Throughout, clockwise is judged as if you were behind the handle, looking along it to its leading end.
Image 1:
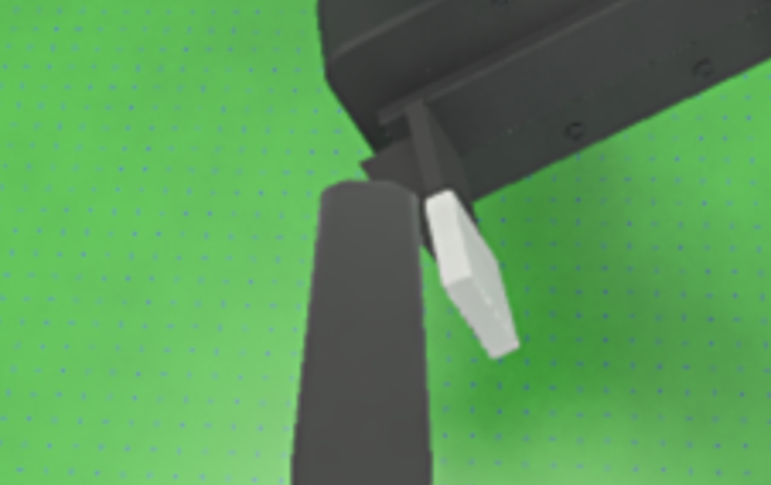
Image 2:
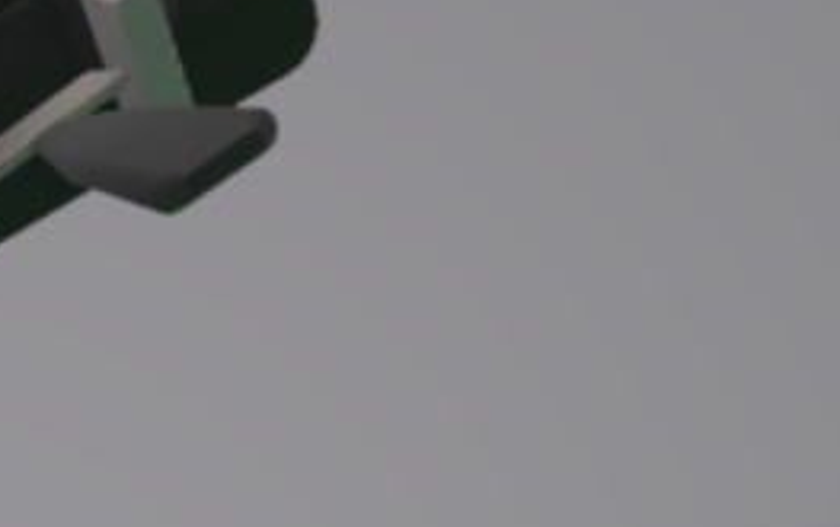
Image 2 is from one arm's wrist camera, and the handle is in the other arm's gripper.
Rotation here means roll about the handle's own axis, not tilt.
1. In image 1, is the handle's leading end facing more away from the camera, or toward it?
away
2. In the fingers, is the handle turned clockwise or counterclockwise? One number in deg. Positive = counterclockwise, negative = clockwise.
-5
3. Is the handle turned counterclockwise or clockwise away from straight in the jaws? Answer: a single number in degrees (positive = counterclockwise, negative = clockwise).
-5
